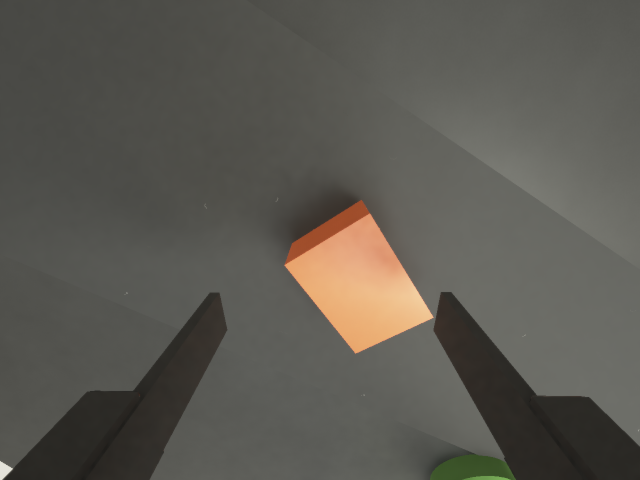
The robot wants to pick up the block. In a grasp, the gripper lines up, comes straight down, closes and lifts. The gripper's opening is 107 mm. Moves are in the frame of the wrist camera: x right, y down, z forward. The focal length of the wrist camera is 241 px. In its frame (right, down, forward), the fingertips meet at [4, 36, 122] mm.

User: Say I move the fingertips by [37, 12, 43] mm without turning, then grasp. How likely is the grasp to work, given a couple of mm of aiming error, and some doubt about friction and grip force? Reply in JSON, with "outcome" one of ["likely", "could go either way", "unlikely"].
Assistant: {"outcome": "likely"}

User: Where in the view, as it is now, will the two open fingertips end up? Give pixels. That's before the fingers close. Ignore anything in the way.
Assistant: [302, 308] and [459, 308]

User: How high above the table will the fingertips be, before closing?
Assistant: 21 mm
